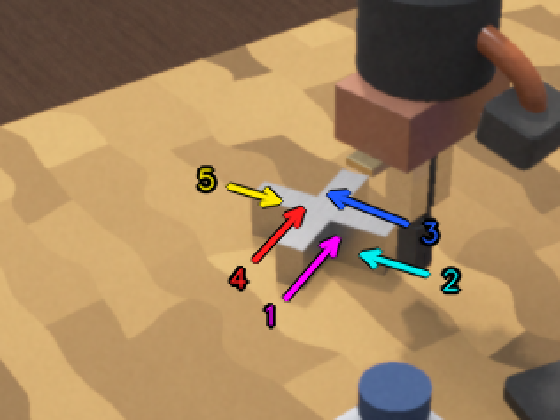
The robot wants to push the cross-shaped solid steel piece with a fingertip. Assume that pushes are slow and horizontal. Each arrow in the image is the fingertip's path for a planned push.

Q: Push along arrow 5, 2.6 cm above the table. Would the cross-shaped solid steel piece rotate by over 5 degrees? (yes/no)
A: no

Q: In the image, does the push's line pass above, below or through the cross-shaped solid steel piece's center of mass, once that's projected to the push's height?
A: Through it
